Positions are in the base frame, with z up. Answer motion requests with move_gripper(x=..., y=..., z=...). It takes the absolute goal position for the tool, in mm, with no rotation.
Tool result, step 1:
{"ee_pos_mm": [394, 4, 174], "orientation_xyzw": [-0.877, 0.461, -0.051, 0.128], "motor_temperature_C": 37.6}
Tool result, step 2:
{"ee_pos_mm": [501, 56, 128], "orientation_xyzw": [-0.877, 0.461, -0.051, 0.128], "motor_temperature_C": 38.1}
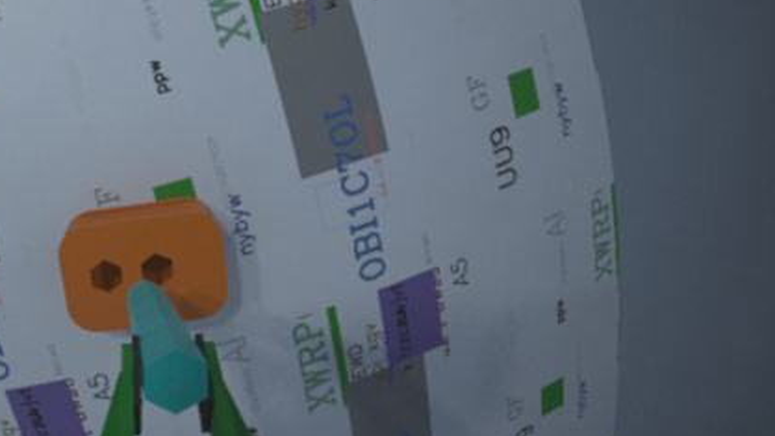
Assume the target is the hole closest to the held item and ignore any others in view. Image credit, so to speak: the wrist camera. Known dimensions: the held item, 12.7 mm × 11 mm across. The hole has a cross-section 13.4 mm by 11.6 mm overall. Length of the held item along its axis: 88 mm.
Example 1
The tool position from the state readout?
[501, 56, 128]
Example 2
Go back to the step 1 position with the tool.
move_gripper(x=394, y=4, z=174)
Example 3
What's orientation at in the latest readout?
[-0.877, 0.461, -0.051, 0.128]
